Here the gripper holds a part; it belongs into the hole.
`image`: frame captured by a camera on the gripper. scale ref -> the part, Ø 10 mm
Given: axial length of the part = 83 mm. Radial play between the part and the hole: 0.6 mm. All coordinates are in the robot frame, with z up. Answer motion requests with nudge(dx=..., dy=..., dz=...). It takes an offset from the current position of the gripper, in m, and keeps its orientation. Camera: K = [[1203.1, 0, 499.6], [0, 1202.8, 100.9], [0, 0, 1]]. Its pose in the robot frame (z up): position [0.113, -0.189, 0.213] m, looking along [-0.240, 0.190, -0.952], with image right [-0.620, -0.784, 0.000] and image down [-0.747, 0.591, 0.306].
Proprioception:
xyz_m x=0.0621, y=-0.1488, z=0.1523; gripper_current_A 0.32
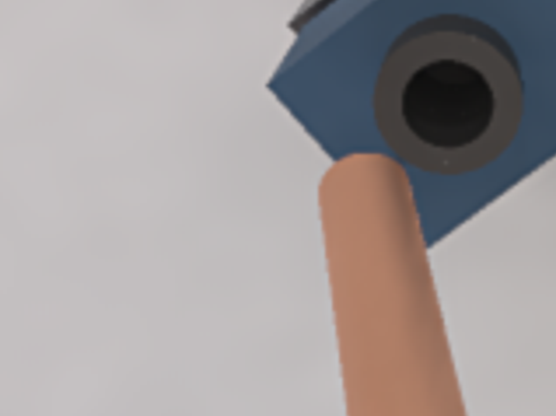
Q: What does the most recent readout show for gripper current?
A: 0.32 A
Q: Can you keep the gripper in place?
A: nudge(dx=0.0000, dy=0.0000, dz=0.0000)
